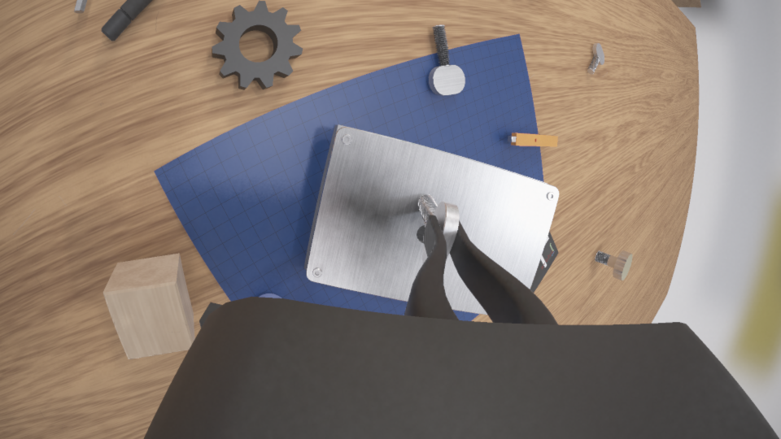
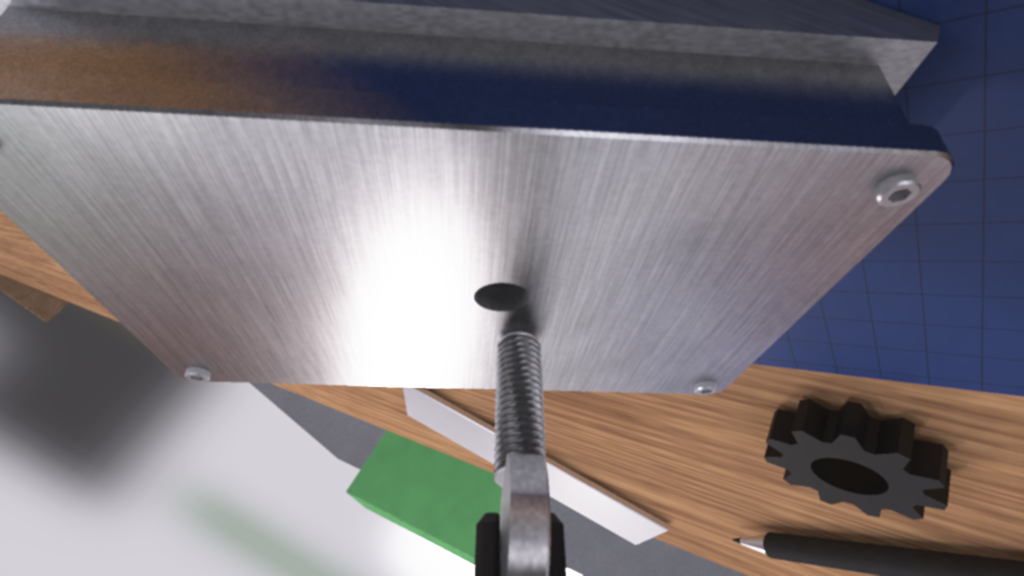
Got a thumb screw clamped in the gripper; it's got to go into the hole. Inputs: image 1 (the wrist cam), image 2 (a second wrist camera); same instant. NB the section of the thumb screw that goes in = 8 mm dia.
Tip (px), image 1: (426,202)
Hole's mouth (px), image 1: (426,234)
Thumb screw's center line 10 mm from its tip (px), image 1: (429,210)
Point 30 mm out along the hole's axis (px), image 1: (440,251)
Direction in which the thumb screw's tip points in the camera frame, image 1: [-0.04, -0.41, 0.91]
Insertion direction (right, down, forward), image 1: [-0.08, -0.17, 0.98]
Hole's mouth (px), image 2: (501,297)
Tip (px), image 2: (518,344)
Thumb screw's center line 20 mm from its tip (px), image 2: (520,445)
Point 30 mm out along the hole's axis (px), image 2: (500,496)
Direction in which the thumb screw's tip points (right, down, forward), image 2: [0.00, -0.70, 0.72]
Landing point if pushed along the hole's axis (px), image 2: (518,339)
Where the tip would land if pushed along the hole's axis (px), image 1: (426,202)
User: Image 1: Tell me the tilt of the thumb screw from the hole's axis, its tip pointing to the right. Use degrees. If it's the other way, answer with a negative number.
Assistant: +2
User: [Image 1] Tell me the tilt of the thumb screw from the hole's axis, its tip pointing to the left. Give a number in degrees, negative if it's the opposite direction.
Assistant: -2
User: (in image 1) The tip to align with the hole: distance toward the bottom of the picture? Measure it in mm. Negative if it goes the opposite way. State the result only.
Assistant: +15.0
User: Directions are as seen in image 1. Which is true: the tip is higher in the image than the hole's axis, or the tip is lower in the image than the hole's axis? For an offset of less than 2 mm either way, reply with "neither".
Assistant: Higher
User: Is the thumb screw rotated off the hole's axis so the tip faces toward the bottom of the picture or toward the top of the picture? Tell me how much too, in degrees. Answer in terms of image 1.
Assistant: 14 deg up
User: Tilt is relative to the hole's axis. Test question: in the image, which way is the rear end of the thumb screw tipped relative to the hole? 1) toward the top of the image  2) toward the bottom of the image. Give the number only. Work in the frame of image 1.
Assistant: 2
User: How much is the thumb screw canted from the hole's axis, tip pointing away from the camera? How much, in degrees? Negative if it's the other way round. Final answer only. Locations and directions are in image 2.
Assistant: +14
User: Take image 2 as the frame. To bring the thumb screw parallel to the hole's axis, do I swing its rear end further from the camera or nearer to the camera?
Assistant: Further
